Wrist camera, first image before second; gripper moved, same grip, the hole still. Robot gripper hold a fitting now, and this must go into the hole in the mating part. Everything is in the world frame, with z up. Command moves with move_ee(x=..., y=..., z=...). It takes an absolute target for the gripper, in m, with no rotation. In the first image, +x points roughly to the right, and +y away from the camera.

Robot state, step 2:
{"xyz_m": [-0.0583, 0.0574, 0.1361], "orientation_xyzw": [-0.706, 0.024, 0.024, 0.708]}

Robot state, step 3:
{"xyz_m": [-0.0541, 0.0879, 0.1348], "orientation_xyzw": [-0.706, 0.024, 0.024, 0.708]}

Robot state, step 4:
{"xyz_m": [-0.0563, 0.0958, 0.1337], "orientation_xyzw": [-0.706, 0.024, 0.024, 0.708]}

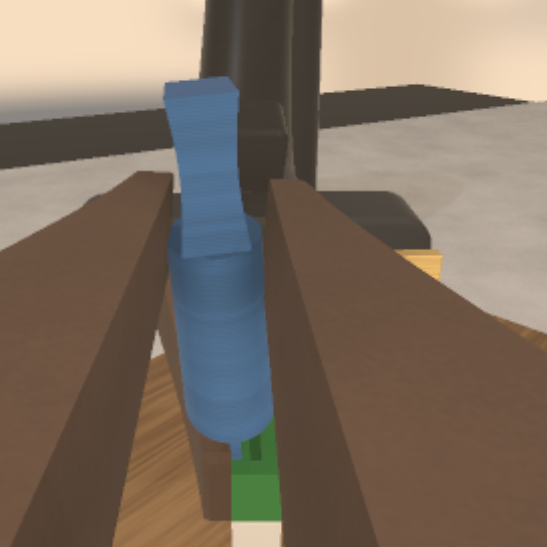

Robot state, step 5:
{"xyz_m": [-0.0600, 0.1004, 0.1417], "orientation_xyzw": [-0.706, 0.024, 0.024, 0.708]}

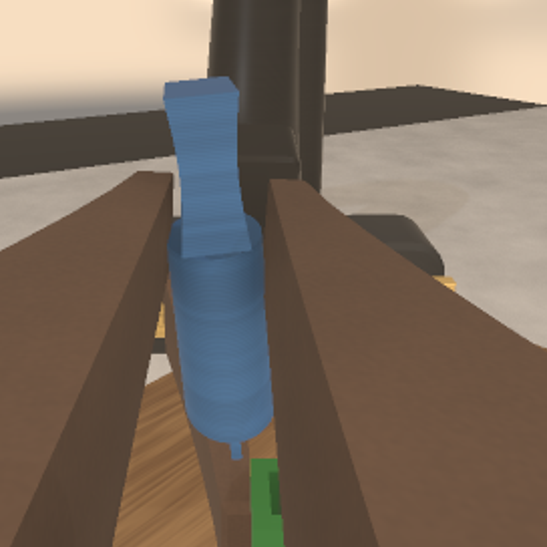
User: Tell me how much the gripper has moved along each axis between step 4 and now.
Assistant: [-0.0037, 0.0046, 0.0080]
